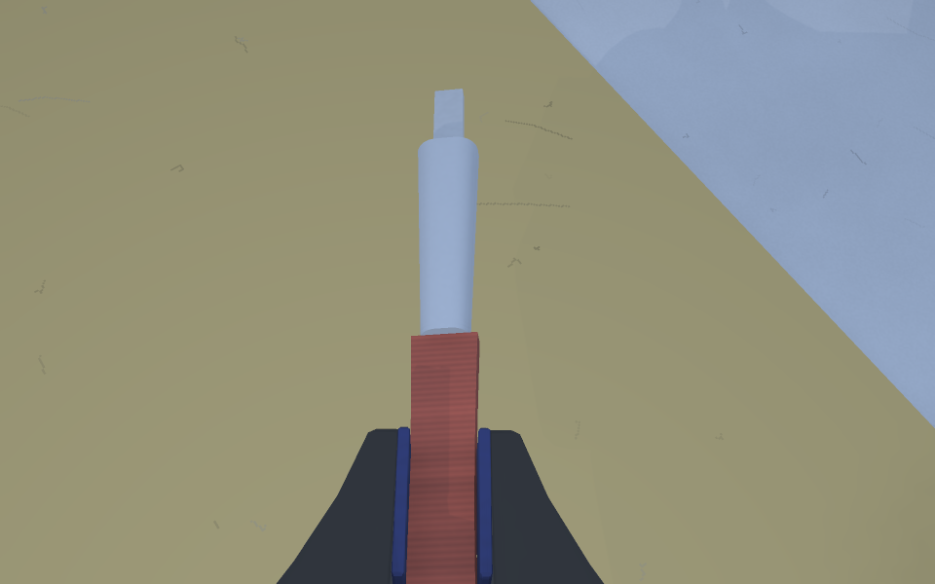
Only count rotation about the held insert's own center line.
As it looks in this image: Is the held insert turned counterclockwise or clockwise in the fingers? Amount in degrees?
Counterclockwise, 8°

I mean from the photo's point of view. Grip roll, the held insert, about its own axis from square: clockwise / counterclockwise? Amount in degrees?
Counterclockwise, 8°

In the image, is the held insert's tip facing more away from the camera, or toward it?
Away

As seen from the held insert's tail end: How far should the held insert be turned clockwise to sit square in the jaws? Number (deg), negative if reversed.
8
